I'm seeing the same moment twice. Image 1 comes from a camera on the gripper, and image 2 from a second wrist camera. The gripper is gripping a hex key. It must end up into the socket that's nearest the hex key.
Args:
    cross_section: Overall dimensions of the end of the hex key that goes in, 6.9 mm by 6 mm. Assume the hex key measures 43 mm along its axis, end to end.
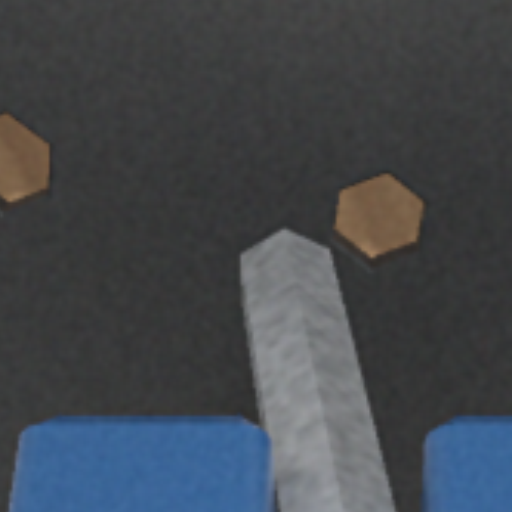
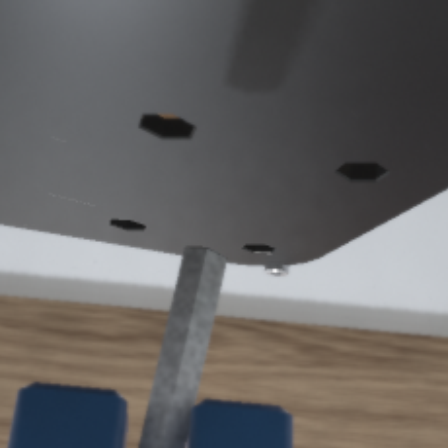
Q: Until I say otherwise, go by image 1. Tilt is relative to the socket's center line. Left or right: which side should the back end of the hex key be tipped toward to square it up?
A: Left
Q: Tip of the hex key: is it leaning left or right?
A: Left.
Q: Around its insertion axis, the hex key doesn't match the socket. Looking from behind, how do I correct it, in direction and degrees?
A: Clockwise by 9°
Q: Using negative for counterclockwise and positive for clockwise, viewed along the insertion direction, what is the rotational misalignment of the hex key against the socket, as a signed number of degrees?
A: -9°
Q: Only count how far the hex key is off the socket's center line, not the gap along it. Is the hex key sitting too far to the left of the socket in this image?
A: Yes
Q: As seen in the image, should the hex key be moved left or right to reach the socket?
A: Right
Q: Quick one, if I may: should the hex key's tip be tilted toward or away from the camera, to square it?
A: Away
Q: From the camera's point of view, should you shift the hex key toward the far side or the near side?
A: The far side
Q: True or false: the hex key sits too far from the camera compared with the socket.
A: False
